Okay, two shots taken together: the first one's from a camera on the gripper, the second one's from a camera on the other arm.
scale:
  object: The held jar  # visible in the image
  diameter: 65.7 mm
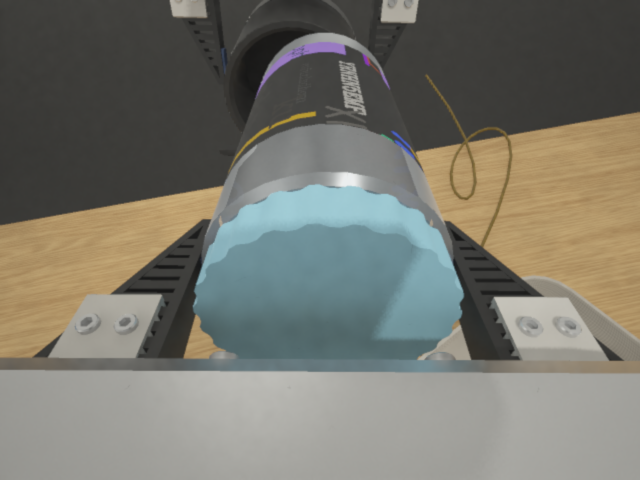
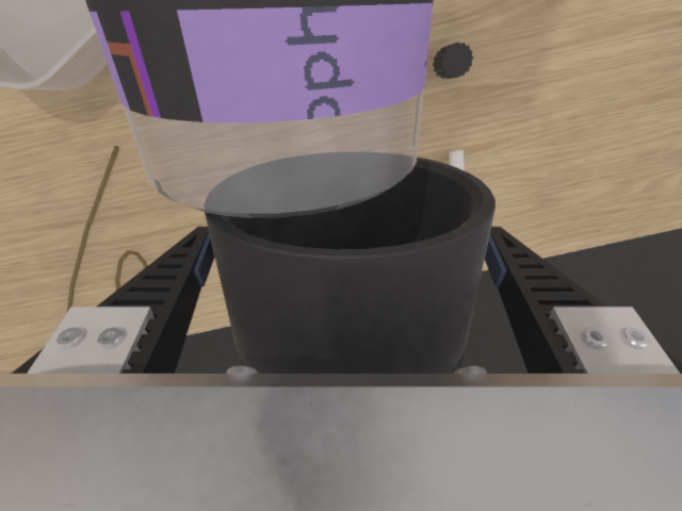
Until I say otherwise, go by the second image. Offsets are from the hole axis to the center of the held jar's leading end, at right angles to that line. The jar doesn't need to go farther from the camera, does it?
Yes, it does.

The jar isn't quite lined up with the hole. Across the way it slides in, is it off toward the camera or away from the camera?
toward

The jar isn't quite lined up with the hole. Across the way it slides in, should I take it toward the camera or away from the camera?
away

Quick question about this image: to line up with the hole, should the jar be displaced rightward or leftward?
It should be displaced rightward.

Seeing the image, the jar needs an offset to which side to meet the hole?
The right

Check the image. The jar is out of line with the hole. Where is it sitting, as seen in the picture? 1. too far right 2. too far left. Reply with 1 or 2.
2

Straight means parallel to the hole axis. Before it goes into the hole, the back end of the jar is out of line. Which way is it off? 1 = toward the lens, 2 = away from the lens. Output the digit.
1

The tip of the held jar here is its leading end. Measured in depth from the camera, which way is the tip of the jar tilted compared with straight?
Away from the camera
